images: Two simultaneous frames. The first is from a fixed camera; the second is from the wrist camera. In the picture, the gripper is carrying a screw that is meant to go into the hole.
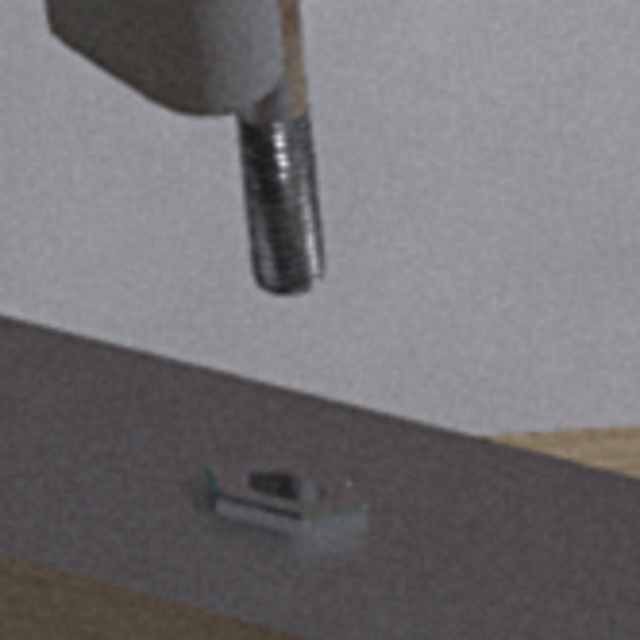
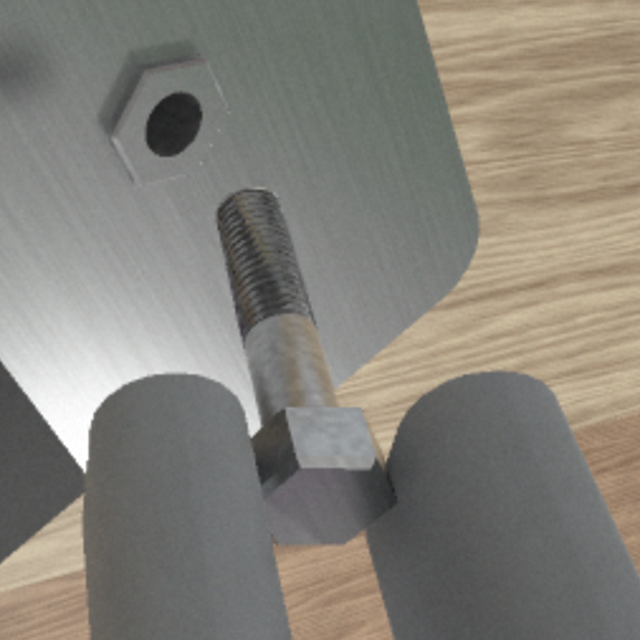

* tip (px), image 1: [288, 274]
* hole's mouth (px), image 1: [285, 485]
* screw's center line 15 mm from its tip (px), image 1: [274, 127]
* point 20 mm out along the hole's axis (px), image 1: [325, 250]
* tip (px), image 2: [248, 211]
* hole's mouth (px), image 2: [173, 124]
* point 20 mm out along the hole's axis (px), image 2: [298, 200]
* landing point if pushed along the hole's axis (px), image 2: [137, 139]
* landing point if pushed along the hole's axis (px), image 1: [251, 493]
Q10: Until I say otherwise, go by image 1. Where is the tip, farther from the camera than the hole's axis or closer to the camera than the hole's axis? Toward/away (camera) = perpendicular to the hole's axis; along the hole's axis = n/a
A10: closer
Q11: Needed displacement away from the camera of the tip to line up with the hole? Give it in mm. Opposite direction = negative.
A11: 3
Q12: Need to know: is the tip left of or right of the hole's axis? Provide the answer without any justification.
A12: left
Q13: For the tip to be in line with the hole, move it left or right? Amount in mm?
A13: right, 3 mm
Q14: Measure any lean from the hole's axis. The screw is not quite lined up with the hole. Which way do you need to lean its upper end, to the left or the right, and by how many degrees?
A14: To the right, 11°
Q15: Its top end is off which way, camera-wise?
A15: Toward the camera.
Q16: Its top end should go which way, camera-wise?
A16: Away from the camera.
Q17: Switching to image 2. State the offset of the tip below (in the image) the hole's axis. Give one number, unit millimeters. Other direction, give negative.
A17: 3
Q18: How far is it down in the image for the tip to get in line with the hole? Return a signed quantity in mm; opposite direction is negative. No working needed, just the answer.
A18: -3
